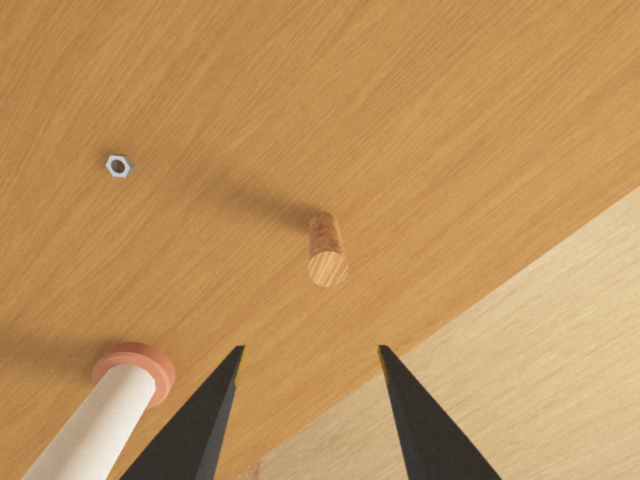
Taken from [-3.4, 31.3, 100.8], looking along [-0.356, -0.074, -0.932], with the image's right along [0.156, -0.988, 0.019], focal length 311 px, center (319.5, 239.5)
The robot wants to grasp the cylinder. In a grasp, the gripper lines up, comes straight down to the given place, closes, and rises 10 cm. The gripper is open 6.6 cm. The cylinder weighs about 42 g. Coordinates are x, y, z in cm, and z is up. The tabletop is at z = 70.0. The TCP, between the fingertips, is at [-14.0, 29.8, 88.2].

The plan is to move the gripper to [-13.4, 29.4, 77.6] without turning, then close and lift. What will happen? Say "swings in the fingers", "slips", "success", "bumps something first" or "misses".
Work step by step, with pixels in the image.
Open fingertips: [278, 252] and [359, 253]
Their height above the table: 7.6 cm
Way in: clear.
The fingers overlap it by 2.7 cm from their tips.
Width at the pads: 3.0 cm
Once gripped, the pads press on it head-on.
Weight: about 42 g
Center of mass: [325, 243], 0.2 cm horizontally from the middle of where it's gripped
The pads can hold that.
Answer: success

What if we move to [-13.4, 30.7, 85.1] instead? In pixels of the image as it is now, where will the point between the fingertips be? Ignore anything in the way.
[298, 301]

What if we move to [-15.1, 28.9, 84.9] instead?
[323, 327]

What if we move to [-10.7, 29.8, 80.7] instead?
[319, 235]
